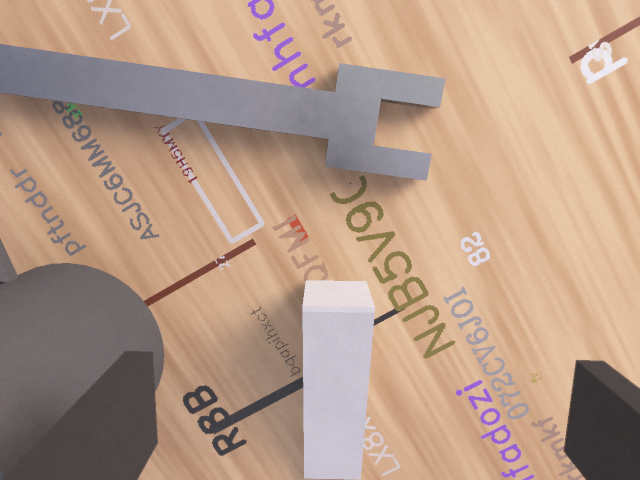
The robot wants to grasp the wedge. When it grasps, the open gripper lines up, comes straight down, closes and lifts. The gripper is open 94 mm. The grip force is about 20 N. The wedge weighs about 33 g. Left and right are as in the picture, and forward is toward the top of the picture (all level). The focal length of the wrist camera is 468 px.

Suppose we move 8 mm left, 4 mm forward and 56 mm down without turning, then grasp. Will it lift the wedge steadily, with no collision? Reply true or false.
true

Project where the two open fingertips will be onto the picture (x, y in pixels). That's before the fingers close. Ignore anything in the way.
(190, 300) and (462, 306)

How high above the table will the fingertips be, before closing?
27 mm

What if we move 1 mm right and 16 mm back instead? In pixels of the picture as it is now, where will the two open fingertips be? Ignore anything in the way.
(165, 457) and (565, 465)

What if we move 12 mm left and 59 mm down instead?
(181, 308) and (446, 313)
